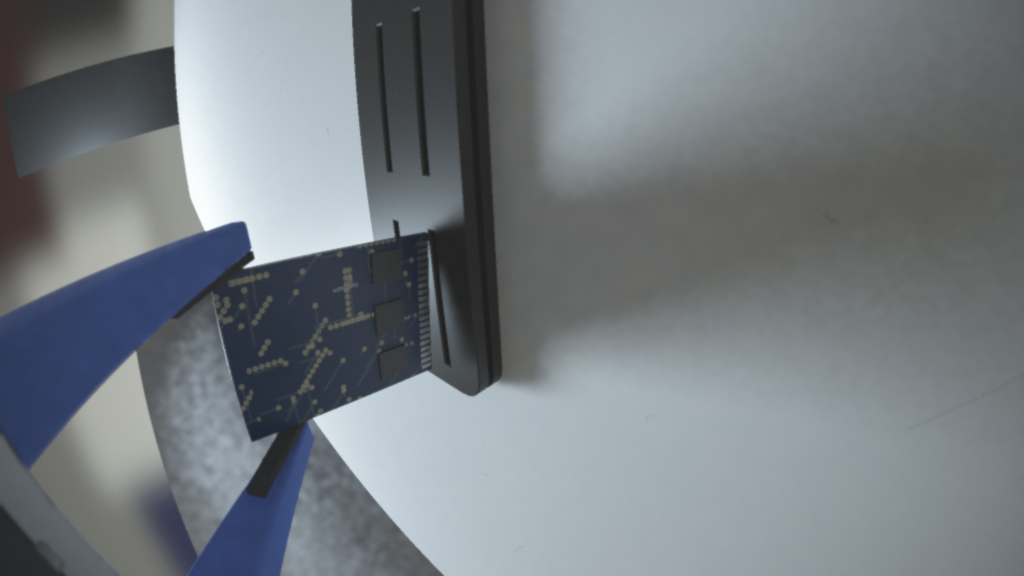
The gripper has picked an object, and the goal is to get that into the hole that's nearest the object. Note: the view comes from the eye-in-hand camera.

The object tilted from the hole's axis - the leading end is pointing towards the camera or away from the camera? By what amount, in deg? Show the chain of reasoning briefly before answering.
Leading end at (428, 304)
50 mm back along its center line: (263, 356)
If it were straight, that would be at (269, 376)
The difference has a component of 1.8 px towards the camera
At about 0.48 px/mm, that's 1.8 / 0.48 = 3.8 mm
Its back end leans asin(3.8 / 50) = 4° that way, so its leading end points away from the camera
Answer: 4 degrees away
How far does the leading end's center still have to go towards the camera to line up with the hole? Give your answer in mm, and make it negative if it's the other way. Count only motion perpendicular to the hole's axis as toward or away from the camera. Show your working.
Leading end at (428, 304), hole at (439, 303)
Gap along the axis ≈ 2.7 mm
Pushed straight in, it lands at (435, 300)
Its miss has a component of 2.7 px away from the camera
Scale that way ≈ 1.76 px/mm
Offset = 2.7 / 1.76 = 1.5 mm
Answer: 1.5
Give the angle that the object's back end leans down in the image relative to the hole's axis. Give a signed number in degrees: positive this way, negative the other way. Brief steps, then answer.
Leading end at (428, 304)
50 mm back along its center line: (263, 356)
If it were straight, that would be at (269, 376)
The difference has a component of 20.7 px up in the image
At about 4.23 px/mm, that's 20.7 / 4.23 = 4.9 mm
Its back end leans asin(4.9 / 50) = 6° that way, so its leading end points down in the image
Answer: -6
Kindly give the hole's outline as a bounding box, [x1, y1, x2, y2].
[428, 230, 450, 365]
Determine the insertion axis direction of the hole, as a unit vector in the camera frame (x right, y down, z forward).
[0.68, -0.33, 0.66]
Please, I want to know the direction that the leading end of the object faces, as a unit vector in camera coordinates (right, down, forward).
[0.67, -0.22, 0.71]
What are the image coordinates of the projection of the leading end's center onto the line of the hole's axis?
(432, 306)
